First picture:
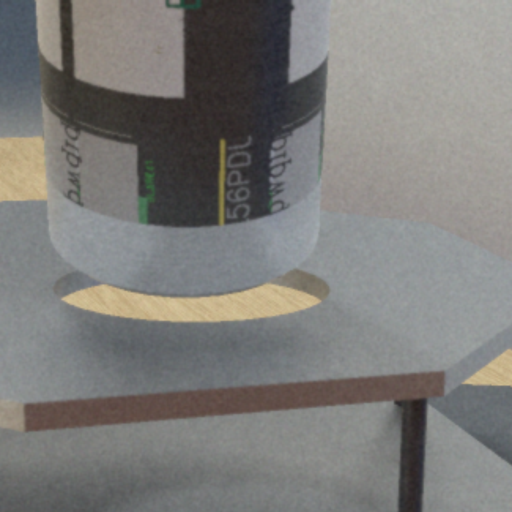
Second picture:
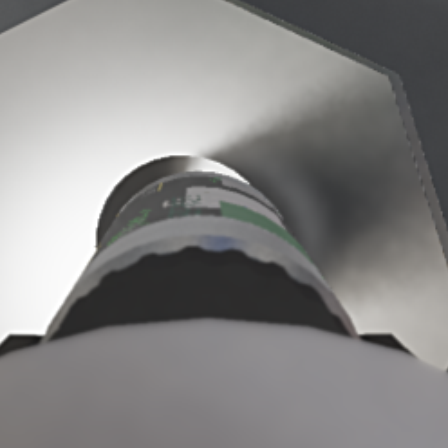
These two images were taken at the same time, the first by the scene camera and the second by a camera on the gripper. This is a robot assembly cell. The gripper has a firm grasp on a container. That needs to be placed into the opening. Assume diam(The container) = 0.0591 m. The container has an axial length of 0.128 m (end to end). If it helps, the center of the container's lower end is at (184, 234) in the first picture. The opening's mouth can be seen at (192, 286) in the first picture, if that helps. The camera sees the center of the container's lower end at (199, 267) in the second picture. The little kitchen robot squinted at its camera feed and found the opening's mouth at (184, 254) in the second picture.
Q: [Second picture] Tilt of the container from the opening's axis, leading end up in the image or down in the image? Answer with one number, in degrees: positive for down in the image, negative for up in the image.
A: 2
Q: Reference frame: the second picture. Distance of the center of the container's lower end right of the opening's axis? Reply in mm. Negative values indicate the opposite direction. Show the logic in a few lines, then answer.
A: Leading end at (199, 267), opening at (184, 254)
Gap along the axis ≈ 13.9 mm
Pushed straight in, it lands at (211, 258)
Its miss has a component of 27.0 px right
Scale that way ≈ 2.96 px/mm
Offset = 27.0 / 2.96 = 9.1 mm
Answer: 9.1
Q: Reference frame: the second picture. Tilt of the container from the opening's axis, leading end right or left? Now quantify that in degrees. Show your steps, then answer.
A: Leading end at (199, 267)
50 mm back along its center line: (199, 309)
If it were straight, that would be at (143, 312)
The difference has a component of 54.0 px right
At about 3.81 px/mm, that's 54.0 / 3.81 = 14.2 mm
Its rear end leans asin(14.2 / 50) = 16° that way, so its leading end points left
Answer: Left, 16°
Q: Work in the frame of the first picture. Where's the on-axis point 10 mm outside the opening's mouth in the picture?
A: (192, 243)
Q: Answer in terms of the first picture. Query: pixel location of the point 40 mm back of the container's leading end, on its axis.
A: (184, 62)
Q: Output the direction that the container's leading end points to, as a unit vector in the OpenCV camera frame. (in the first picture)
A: [-0.05, 0.83, 0.55]
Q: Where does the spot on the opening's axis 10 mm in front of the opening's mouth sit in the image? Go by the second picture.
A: (174, 260)
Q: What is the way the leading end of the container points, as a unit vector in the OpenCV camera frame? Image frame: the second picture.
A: [0.00, -0.29, 0.96]
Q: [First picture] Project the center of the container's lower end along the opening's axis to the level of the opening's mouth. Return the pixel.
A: (184, 295)
